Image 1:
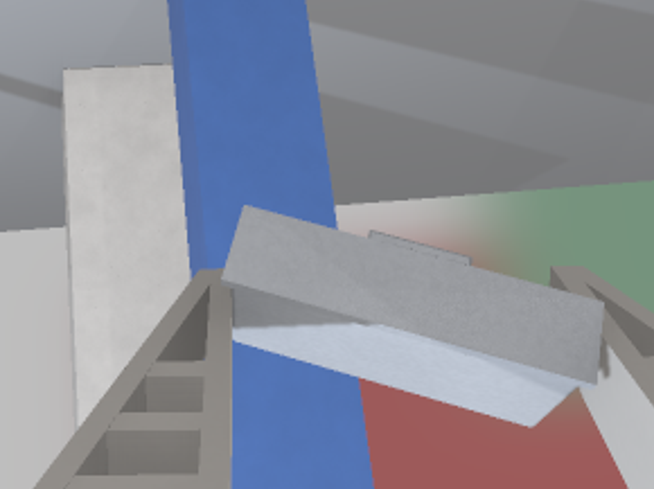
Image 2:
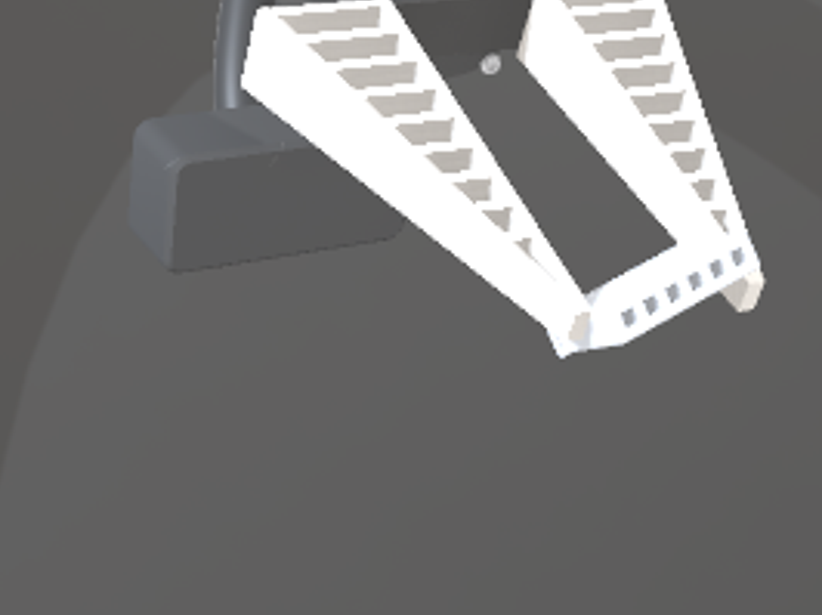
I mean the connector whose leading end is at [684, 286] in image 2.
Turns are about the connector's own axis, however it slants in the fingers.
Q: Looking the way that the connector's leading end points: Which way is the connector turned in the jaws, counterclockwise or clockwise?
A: clockwise
